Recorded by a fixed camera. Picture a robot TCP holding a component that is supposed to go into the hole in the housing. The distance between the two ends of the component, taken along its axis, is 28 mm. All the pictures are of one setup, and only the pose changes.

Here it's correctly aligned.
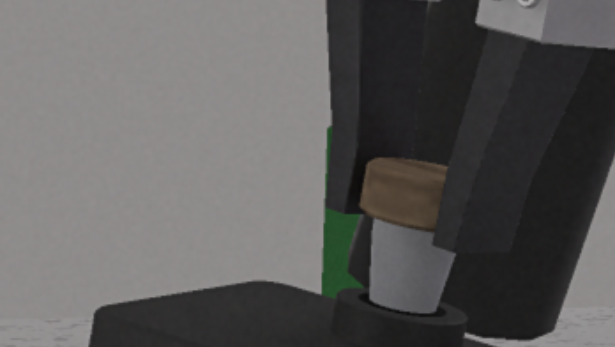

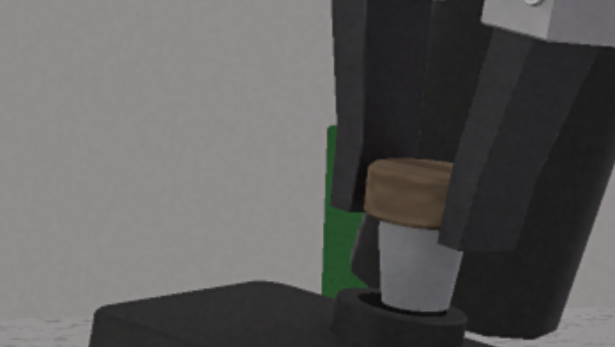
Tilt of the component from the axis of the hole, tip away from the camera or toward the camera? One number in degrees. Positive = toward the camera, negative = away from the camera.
-1

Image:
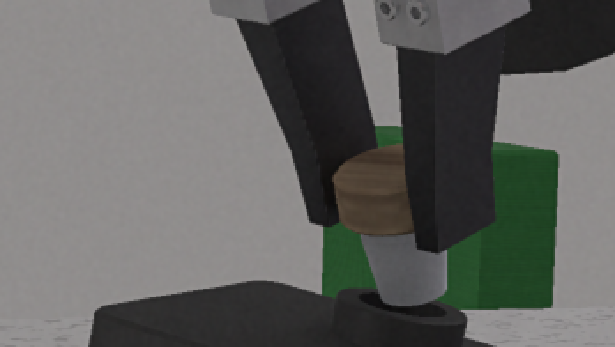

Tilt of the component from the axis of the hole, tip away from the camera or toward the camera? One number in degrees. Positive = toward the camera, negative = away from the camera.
-15

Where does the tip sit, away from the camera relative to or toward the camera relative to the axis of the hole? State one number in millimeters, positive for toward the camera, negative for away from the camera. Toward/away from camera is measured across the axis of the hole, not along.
-1

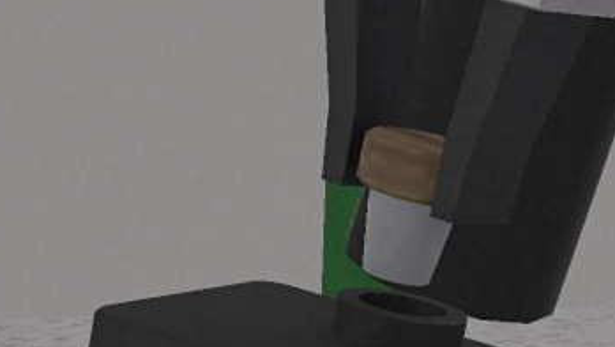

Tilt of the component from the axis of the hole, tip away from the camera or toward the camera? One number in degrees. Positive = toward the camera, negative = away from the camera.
-2

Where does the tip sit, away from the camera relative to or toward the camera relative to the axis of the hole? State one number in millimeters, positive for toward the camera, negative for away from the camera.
3

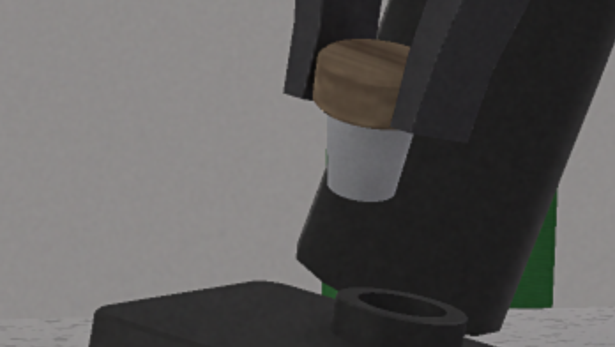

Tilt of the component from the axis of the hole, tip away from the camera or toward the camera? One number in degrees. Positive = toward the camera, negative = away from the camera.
-14

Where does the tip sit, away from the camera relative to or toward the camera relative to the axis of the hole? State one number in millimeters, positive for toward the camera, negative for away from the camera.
-3

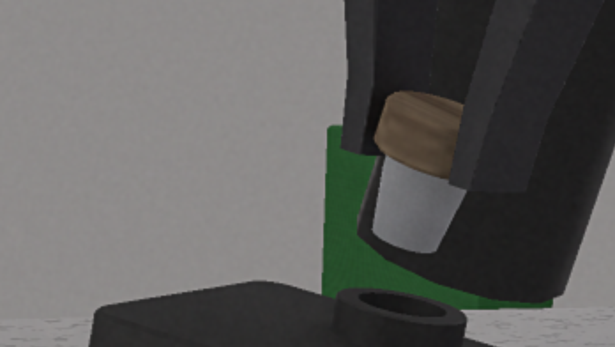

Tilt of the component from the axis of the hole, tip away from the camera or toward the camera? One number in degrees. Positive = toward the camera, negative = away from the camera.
-7

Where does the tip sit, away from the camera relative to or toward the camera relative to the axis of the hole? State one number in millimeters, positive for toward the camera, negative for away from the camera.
-4

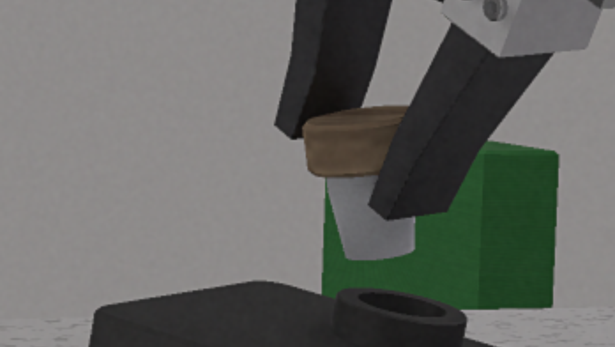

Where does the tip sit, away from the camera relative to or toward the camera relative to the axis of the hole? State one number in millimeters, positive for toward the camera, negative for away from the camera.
8

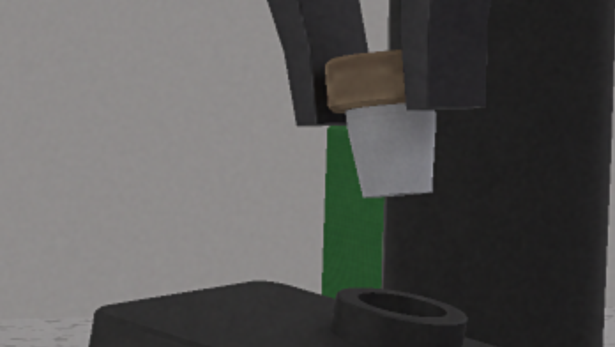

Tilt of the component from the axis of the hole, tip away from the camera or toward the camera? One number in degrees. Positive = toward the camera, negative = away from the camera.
11

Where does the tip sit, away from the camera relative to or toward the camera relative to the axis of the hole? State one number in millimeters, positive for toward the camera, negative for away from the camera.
6
